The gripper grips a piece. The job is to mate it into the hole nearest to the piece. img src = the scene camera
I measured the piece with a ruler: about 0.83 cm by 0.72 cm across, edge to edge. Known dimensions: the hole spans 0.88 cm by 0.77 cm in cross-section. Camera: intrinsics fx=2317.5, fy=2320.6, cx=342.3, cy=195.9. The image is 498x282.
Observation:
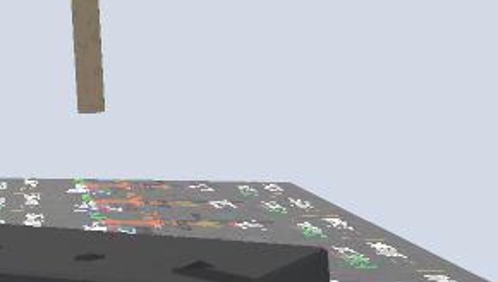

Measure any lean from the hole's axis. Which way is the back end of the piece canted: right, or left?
It's canted right.

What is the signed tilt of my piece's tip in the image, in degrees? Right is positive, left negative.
-1.7°

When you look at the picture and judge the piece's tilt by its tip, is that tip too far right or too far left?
The tip is too far left.

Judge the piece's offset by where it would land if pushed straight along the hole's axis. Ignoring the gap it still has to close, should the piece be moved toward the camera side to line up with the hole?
Yes

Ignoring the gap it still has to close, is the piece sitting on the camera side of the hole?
No

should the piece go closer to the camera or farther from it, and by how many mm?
closer to the camera, 4.5 mm

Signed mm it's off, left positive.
-3.8 mm

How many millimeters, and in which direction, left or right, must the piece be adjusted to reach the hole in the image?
3.8 mm, left
